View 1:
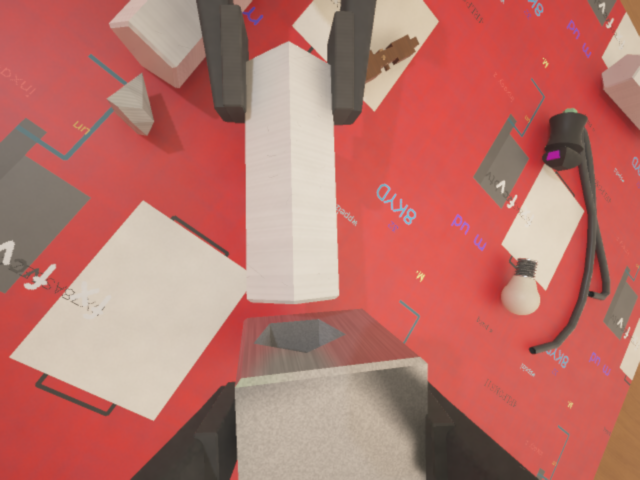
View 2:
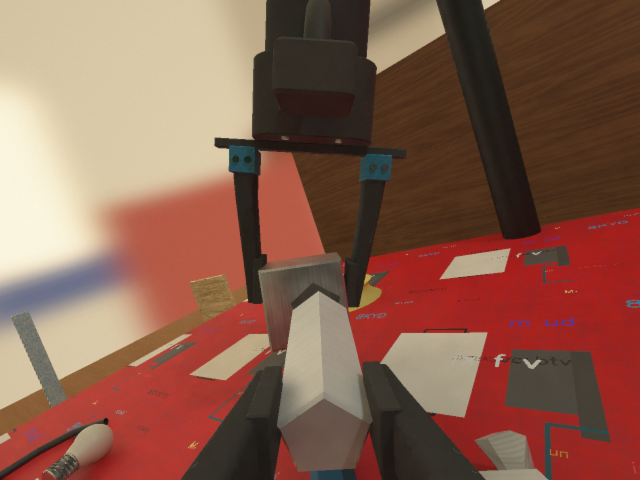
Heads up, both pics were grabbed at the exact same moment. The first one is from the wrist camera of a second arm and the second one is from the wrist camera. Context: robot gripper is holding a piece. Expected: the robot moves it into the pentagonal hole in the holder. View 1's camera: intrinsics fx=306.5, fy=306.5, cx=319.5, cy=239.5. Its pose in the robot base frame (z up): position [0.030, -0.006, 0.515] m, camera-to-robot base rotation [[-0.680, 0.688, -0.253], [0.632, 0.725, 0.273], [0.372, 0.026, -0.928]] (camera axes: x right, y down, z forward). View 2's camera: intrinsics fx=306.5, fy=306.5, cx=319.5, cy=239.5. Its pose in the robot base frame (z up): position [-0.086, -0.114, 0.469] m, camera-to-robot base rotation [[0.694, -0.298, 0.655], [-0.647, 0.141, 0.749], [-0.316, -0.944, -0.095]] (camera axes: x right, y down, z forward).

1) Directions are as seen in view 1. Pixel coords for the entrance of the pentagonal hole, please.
(299, 333)
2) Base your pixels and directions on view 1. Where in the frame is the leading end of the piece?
(293, 299)
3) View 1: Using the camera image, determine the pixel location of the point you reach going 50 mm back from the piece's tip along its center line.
(290, 167)
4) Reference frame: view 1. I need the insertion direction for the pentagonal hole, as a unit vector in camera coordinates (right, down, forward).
[0.02, 1.00, 0.07]
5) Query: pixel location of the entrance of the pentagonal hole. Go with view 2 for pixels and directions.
(316, 308)
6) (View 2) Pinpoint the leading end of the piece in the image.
(319, 316)
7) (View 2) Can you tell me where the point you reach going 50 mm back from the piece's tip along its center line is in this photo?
(322, 366)
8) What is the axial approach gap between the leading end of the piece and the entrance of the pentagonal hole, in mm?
12.5 mm
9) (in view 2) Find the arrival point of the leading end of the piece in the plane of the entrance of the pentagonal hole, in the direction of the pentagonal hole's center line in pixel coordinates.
(319, 310)
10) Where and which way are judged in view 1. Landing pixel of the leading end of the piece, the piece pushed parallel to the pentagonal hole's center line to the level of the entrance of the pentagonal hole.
(294, 332)
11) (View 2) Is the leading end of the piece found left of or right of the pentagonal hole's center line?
Right
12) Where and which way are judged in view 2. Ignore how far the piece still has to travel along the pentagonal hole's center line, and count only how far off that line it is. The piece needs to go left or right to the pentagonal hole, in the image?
Left
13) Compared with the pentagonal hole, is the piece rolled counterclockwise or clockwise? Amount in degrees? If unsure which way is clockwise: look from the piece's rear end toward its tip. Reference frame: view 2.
Clockwise, 6 deg
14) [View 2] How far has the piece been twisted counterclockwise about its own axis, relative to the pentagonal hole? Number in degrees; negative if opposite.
-6
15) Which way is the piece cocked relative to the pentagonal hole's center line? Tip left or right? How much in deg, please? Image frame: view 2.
Right, 1 deg
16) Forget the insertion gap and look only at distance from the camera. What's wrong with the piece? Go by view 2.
Too far from the camera.
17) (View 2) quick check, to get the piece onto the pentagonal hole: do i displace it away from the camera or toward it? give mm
toward the camera, 1.6 mm
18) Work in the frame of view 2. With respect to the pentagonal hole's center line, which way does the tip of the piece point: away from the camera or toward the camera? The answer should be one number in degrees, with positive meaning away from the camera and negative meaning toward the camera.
-9
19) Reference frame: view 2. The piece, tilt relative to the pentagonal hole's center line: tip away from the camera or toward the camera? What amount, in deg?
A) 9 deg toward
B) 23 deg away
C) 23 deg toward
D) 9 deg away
A
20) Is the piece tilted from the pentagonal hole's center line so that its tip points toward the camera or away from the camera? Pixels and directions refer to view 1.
Toward
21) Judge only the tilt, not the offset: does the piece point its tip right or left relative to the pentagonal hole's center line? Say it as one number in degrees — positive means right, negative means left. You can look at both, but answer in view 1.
0
